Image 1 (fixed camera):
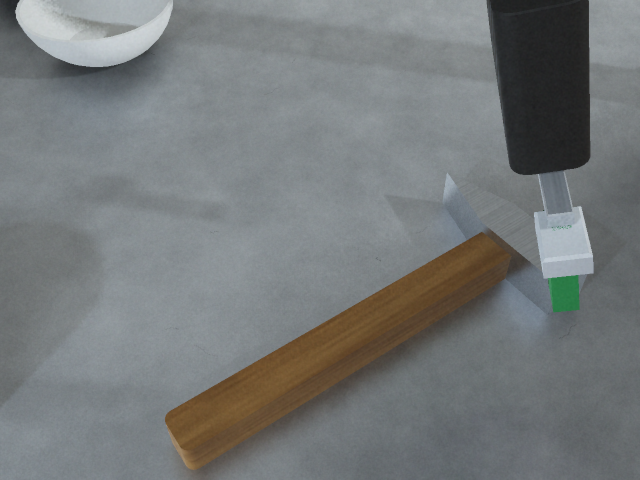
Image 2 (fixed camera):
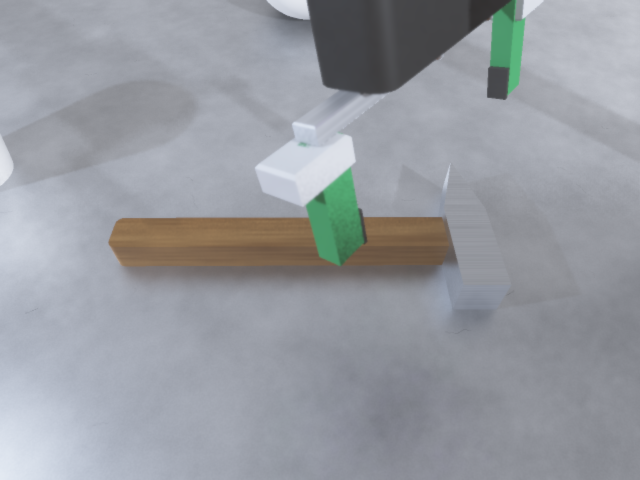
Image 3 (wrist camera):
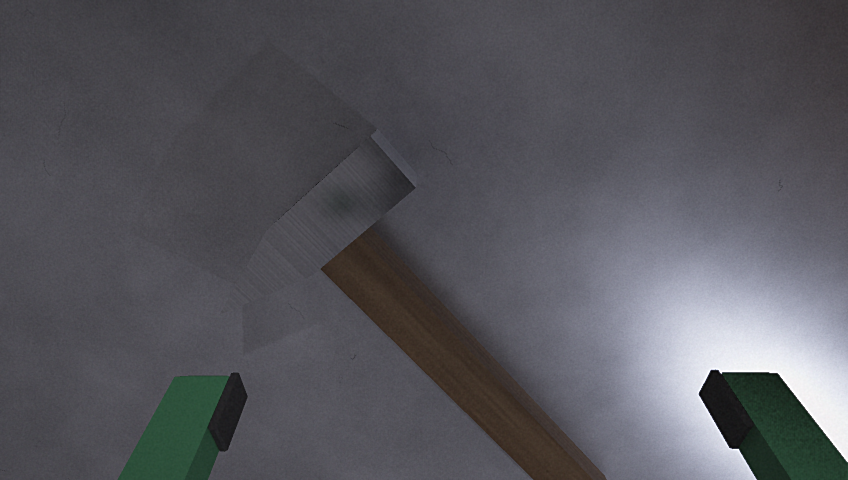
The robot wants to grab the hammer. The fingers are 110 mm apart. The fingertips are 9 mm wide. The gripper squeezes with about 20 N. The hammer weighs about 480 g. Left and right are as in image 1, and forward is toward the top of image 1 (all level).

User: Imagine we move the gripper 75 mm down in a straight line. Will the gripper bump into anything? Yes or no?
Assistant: No
